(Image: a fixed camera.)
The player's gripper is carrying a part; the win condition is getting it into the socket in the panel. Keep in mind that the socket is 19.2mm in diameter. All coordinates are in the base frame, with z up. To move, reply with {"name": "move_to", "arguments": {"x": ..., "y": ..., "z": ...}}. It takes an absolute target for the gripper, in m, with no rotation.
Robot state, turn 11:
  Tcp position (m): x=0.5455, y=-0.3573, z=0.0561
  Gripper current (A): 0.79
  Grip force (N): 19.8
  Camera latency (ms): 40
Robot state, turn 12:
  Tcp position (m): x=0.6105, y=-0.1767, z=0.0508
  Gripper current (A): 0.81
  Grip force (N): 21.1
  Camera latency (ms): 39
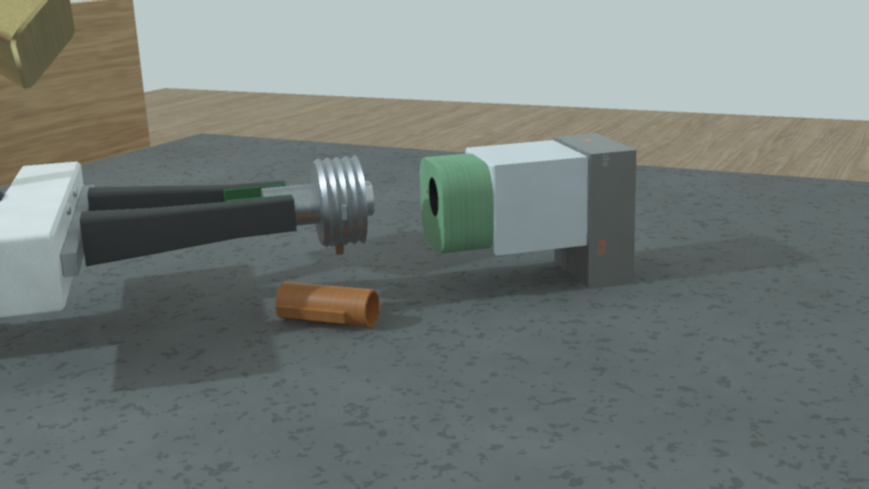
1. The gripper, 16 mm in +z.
{"name": "move_to", "arguments": {"x": 0.6105, "y": -0.1767, "z": 0.0668}}

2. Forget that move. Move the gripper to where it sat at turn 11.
{"name": "move_to", "arguments": {"x": 0.5455, "y": -0.3573, "z": 0.0561}}
